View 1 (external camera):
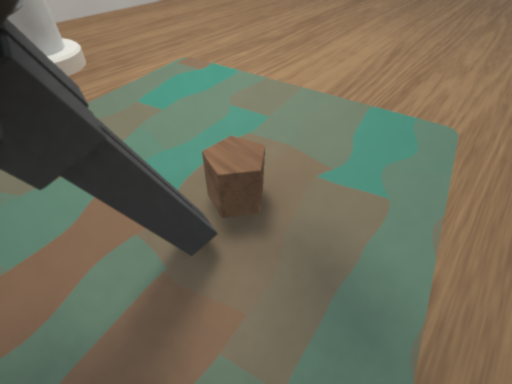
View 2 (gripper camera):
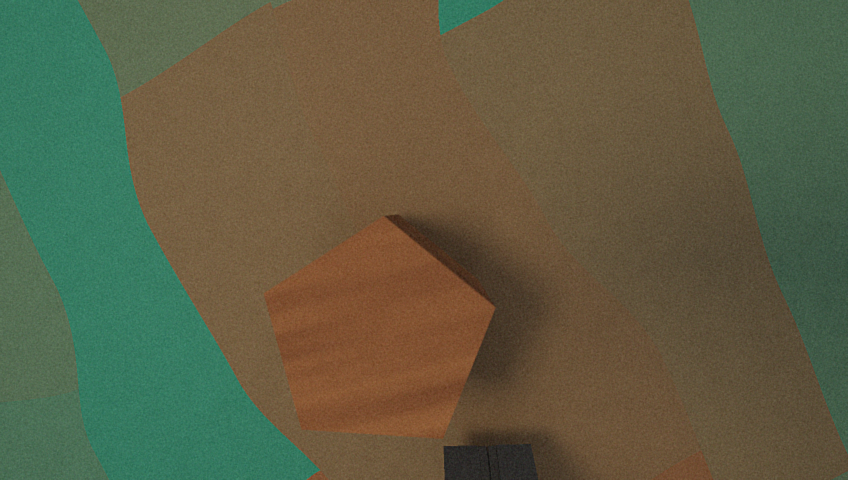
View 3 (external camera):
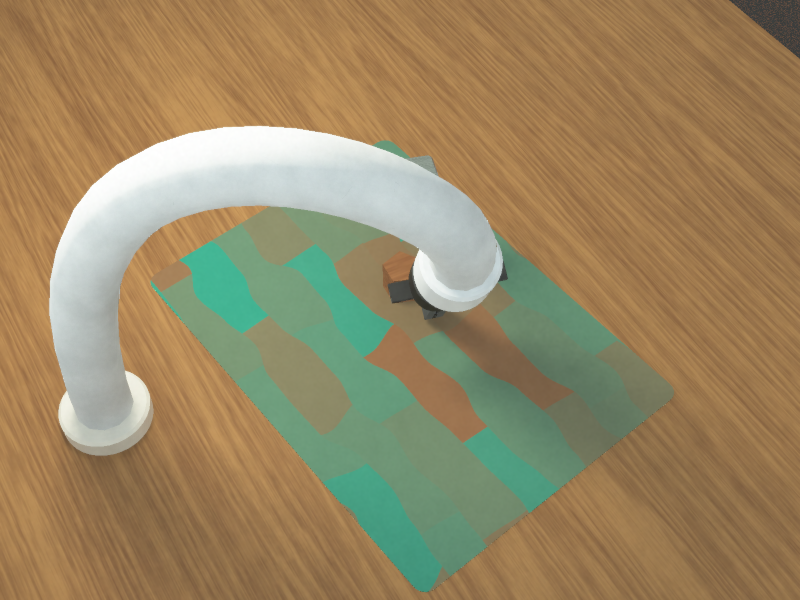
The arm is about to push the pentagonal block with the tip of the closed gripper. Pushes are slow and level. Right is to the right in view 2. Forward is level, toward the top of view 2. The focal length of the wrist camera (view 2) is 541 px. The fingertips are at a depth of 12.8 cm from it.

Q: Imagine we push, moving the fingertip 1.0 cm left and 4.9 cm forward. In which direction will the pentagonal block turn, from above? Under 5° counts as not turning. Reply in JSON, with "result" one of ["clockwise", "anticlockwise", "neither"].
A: {"result": "anticlockwise"}

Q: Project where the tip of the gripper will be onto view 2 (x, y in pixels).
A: (446, 266)

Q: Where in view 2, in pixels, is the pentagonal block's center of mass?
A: (386, 316)

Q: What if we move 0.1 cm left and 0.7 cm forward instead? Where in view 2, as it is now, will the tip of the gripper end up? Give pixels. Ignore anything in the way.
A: (483, 444)
